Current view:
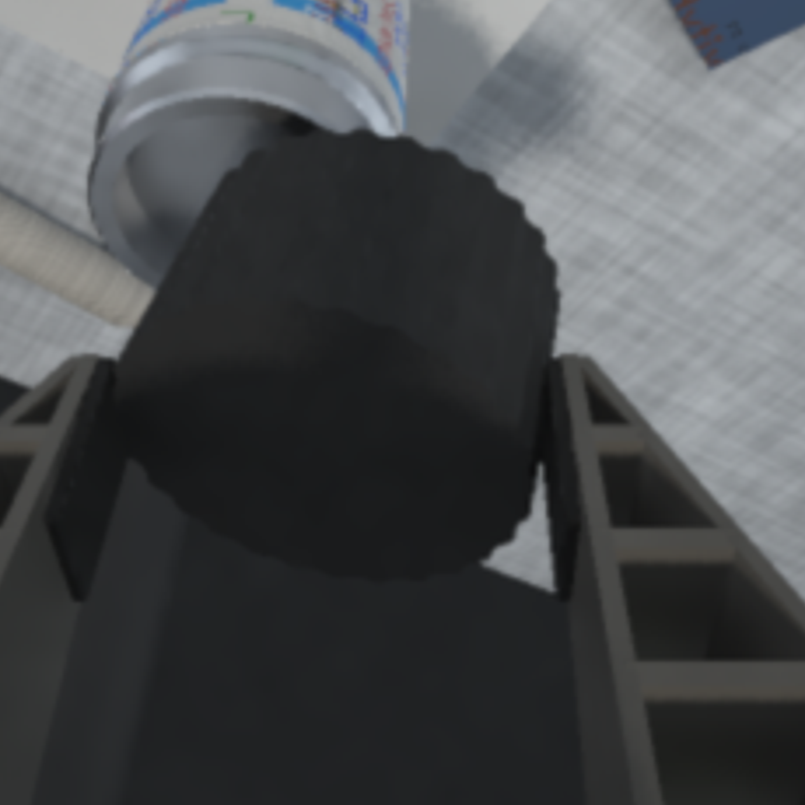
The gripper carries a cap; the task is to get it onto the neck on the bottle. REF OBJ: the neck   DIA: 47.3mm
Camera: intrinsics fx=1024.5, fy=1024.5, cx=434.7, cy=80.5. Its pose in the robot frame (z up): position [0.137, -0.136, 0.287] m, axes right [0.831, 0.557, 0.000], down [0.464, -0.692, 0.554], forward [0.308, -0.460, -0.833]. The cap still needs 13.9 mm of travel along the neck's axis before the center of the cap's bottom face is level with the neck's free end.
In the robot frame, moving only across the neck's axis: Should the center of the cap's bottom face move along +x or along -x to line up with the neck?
-x

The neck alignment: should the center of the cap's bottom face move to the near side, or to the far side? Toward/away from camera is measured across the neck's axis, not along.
far side

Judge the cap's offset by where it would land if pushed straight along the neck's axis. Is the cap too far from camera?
No

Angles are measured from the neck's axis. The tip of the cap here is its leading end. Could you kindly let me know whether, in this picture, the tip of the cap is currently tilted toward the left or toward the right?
The tip is tilted toward the right.

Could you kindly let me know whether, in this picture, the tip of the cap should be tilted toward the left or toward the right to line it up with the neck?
The tip should be tilted toward the left.

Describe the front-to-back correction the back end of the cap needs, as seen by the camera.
Leaning toward the camera

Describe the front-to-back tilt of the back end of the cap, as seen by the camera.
Leaning away from the camera

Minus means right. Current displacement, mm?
-22.5 mm

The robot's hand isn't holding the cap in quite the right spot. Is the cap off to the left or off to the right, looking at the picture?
It's off to the right.

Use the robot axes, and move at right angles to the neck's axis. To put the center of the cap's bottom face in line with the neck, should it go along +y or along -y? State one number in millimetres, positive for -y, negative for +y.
13.1

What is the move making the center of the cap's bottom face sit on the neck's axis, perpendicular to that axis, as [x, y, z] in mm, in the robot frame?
[-18.8, -13.1, 0.0]

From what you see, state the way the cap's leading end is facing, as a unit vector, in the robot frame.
[0.15, 0.12, -0.98]

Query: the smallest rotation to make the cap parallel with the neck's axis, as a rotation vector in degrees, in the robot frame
[-7, 9, 0]
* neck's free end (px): (236, 214)
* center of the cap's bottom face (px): (377, 275)
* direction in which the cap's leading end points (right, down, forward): [0.19, -0.55, 0.81]
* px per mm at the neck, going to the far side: 4.8
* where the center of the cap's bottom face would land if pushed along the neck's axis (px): (381, 212)
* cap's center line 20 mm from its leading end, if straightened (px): (370, 384)
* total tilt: 11.1°
